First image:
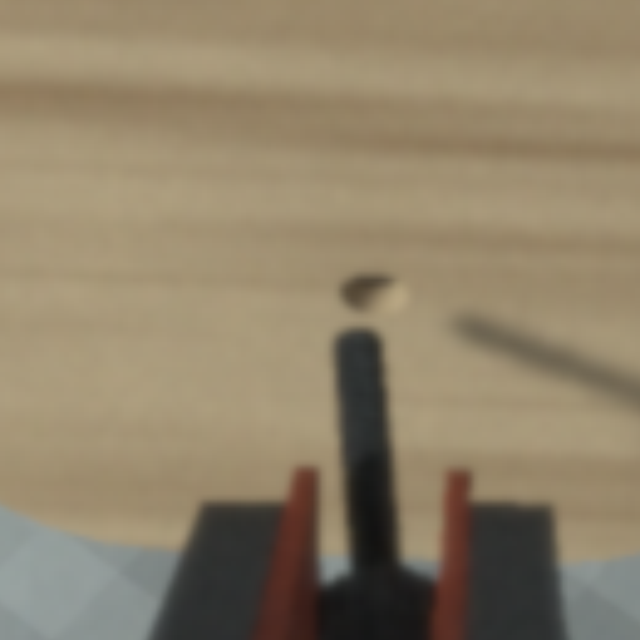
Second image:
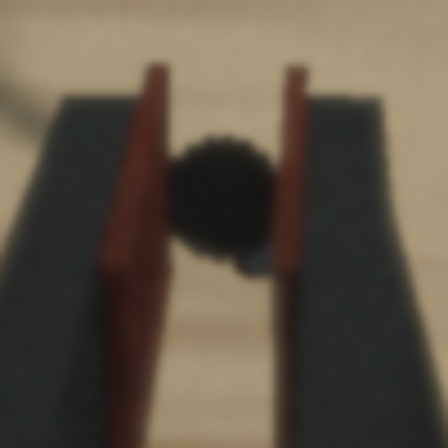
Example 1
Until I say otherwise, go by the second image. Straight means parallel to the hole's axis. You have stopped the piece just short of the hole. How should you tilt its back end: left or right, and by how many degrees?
Right, 8°

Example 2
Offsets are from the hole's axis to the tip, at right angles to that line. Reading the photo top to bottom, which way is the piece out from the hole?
Toward the bottom

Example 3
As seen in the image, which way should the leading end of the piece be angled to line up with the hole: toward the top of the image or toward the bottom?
bottom

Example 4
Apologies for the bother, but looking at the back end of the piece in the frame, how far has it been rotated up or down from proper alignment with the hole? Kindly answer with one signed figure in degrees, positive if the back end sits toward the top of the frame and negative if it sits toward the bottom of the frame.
-5°

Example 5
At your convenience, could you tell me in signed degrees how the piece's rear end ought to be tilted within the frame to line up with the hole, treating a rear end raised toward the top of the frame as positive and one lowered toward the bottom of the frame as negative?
+5°
